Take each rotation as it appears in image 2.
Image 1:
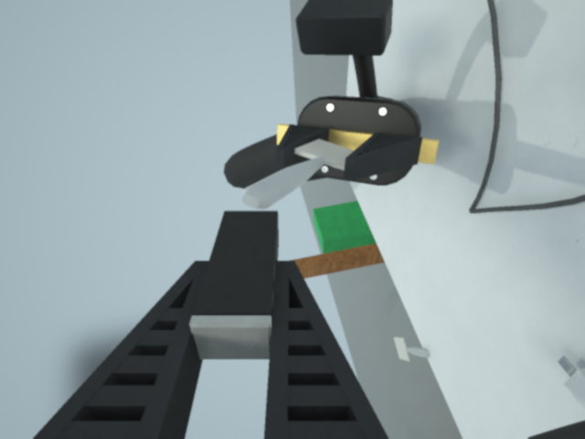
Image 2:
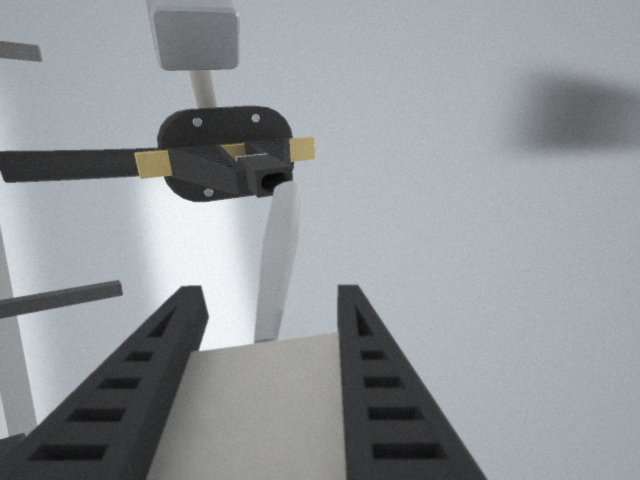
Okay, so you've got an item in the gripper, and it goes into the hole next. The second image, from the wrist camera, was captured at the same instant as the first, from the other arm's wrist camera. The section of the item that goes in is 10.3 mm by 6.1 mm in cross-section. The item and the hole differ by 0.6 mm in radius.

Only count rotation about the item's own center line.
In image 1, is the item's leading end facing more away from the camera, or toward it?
Toward

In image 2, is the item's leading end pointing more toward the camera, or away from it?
Away

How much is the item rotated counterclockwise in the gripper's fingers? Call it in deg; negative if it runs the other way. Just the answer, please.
11
